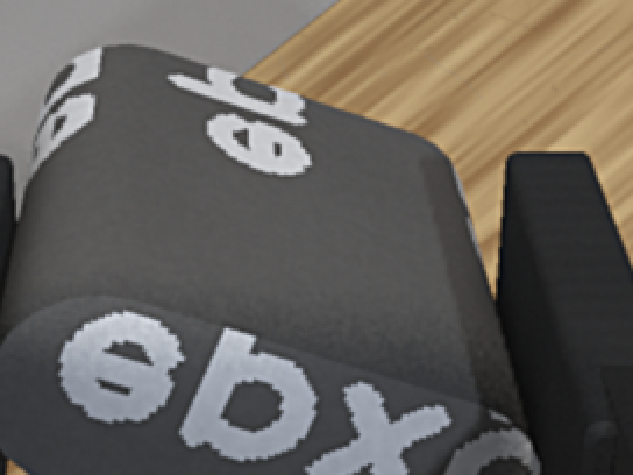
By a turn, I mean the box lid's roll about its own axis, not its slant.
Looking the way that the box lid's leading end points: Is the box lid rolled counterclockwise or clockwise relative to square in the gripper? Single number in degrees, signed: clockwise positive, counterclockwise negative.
21
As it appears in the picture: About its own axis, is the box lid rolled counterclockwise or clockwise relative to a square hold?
Clockwise
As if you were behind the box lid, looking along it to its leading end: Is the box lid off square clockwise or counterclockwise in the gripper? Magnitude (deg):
Clockwise, 21°
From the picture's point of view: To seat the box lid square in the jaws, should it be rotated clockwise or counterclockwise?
Counterclockwise
